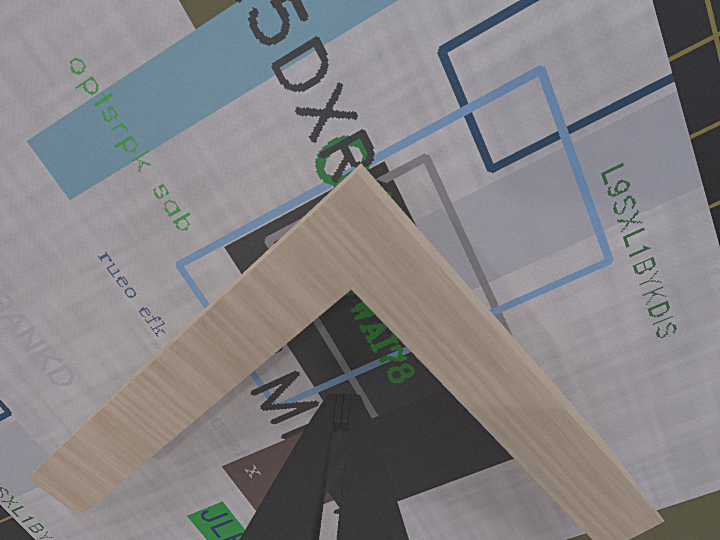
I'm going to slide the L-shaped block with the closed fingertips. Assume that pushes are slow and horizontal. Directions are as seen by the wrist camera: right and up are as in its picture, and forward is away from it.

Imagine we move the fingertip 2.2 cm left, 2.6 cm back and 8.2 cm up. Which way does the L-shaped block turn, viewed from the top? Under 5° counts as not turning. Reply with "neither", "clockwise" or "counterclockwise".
clockwise

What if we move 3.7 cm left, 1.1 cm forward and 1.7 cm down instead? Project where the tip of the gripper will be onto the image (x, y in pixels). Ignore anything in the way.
(248, 432)

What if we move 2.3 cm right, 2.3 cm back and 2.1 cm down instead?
(416, 489)

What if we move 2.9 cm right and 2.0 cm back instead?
(434, 418)
